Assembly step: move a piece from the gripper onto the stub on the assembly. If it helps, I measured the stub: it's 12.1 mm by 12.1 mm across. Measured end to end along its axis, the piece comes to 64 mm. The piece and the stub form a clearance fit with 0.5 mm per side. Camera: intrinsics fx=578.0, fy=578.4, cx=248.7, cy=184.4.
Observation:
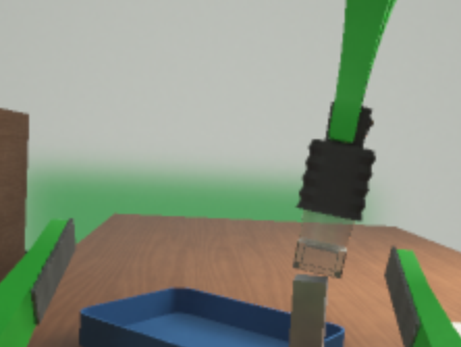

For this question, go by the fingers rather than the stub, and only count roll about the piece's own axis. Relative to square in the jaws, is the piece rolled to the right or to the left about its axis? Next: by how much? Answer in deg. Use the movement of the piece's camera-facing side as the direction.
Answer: Right, 2°
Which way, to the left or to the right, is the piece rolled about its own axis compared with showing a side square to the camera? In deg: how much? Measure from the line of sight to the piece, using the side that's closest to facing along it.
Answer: 0°
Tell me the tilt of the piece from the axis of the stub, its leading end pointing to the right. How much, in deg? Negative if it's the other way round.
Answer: -8
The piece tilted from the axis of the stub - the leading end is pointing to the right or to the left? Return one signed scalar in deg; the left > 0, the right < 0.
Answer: +8
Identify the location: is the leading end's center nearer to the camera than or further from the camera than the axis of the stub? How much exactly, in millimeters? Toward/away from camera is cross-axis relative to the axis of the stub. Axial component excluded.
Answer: Unclear from this view: somewhere between 7.0 mm nearer and 9.0 mm further. A closer look or another angle would help.
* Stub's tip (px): [311, 278]
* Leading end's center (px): [317, 269]
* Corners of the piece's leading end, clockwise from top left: [295, 261], [340, 271], [341, 279], [291, 267]
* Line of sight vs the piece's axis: 82°
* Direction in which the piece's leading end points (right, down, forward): [-0.20, 0.98, 0.03]
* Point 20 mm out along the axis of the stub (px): [314, 225]
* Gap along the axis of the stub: 2.5 mm
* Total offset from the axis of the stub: 5.1 mm
